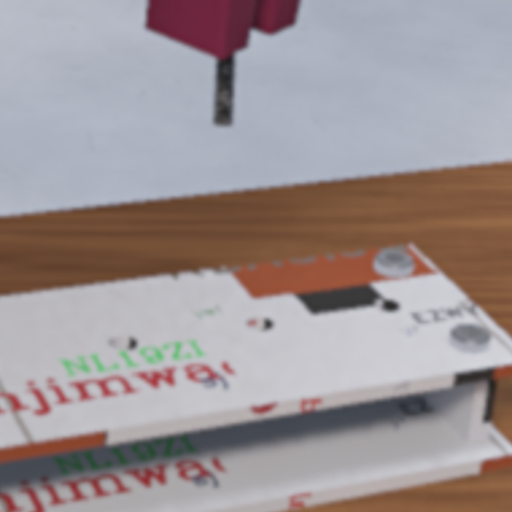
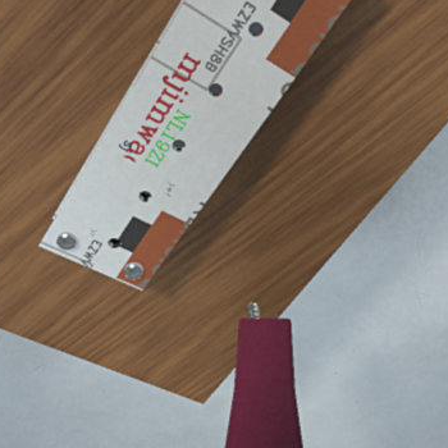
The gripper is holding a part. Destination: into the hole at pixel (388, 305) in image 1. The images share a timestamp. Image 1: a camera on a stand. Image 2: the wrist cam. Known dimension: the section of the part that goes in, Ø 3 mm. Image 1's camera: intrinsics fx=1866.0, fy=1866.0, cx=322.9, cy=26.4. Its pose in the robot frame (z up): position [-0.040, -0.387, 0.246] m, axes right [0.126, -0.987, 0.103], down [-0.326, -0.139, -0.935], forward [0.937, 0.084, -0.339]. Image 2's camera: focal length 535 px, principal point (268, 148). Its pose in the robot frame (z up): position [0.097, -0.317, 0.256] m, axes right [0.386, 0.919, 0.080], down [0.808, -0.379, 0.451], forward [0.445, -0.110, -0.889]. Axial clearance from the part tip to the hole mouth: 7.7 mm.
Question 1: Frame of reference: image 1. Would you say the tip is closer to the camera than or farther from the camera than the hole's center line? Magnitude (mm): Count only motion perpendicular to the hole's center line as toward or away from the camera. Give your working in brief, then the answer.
Image 1: tip at (222, 124), hole at (388, 305)
Image 2: tip at (252, 305), hole at (114, 243)
Let g be the gap along the axis, d the offset away from image 1's camera, and s the offset to the right in image 1
s ≈ -24.0 mm
In image 1 it looks 21.5 mm out along the axis: 0.88 g + 0.47 d + 0.03 s = 21.5
In image 2 it looks 40.4 mm across the axis (right is positive): 0.74 d - 0.67 s = 40.4
Solving: g = 7.7 mm, d = 32.9 mm
So: 32.9 mm farther

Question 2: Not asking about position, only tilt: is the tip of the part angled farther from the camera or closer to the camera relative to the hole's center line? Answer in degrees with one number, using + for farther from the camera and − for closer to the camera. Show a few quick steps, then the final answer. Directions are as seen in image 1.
Tip at (222, 124)
10 mm back along its center line: (225, 54)
If it were straight, that would be at (228, 56)
The difference has a component of 2.7 px farther from the camera
At about 2.64 px/mm, that's 2.7 / 2.64 = 1.0 mm
Its rear end leans asin(1.0 / 10) = 6° that way, so its tip points closer to the camera
So: -6
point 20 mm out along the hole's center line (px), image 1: (407, 157)
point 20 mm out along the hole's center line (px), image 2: (99, 295)
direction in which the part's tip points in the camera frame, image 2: [-0.17, -0.51, 0.85]
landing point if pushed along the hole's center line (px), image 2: (251, 286)
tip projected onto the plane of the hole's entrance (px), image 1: (217, 174)
